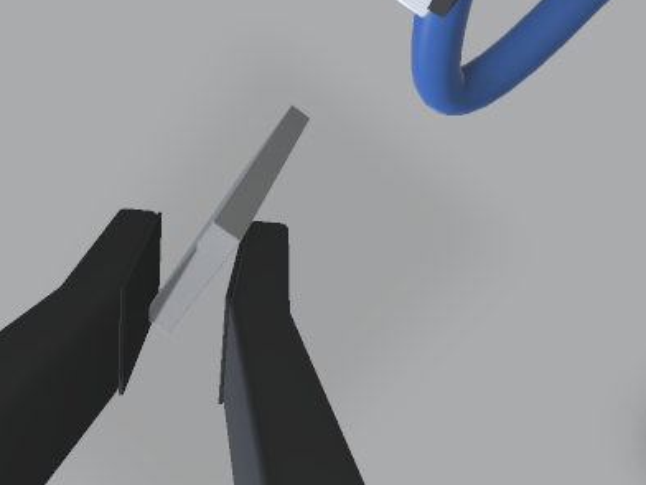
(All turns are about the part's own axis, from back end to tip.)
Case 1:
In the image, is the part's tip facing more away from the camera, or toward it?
Away

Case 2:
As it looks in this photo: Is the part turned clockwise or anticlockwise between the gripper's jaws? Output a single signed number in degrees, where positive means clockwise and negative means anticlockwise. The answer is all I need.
30

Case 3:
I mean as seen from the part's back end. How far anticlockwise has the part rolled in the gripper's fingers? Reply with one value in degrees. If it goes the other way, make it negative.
-30

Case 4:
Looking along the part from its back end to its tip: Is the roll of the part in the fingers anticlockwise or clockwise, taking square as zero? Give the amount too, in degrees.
30 deg clockwise

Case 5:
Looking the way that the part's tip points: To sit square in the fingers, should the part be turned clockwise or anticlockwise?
Anticlockwise
